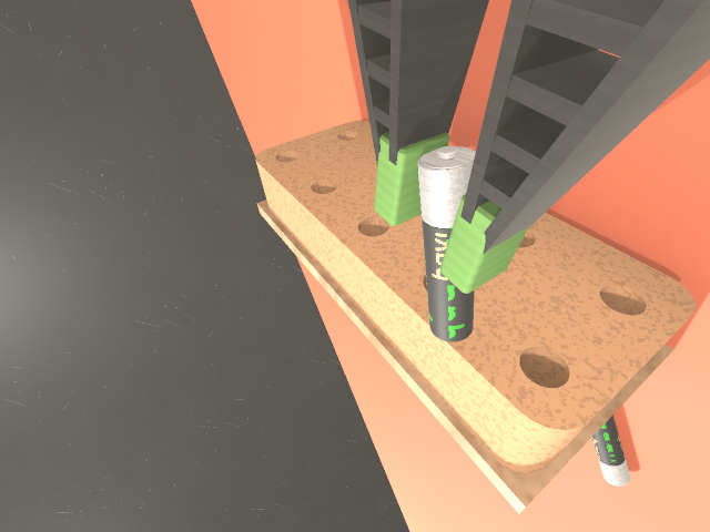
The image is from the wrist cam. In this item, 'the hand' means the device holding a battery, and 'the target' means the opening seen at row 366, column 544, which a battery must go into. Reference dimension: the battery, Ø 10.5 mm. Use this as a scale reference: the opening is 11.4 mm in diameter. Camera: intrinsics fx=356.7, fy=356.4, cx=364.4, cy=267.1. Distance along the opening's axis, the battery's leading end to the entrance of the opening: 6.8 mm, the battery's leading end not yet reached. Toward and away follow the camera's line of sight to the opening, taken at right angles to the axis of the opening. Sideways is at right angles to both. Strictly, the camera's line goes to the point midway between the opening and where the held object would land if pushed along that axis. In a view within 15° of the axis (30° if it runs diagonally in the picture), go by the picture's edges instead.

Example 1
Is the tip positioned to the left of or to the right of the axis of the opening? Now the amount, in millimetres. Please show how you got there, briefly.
Tip at [451, 326], opening at [544, 366]
Gap along the axis ≈ 6.8 mm
Pushed straight in, it lands at [448, 342]
Its miss has a component of 98.3 px to the left
Scale that way ≈ 4.27 px/mm
Offset = 98.3 / 4.27 = 23.0 mm
Answer: 23.0 mm left
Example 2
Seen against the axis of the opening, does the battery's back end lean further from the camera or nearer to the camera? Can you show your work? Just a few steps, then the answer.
Tip at [451, 326]
30 mm back along its center line: [449, 224]
If it were straight, that would be at [470, 232]
The difference has a component of 3.7 px further from the camera
At about 3.32 px/mm, that's 3.7 / 3.32 = 1.1 mm
Its back end leans asin(1.1 / 30) = 2° that way, so its tip points nearer to the camera
Answer: further
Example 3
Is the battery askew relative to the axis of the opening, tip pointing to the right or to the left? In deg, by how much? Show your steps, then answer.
Tip at [451, 326]
30 mm back along its center line: [449, 224]
If it were straight, that would be at [470, 232]
The difference has a component of 23.7 px to the left
At about 5.13 px/mm, that's 23.7 / 5.13 = 4.6 mm
Its back end leans asin(4.6 / 30) = 9° that way, so its tip points to the right
Answer: 9 deg right
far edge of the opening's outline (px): [548, 348]
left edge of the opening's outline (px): [520, 356]
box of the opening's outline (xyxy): [519, 346, 569, 388]
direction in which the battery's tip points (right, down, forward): [0.16, 0.78, 0.60]
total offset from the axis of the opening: 23.5 mm
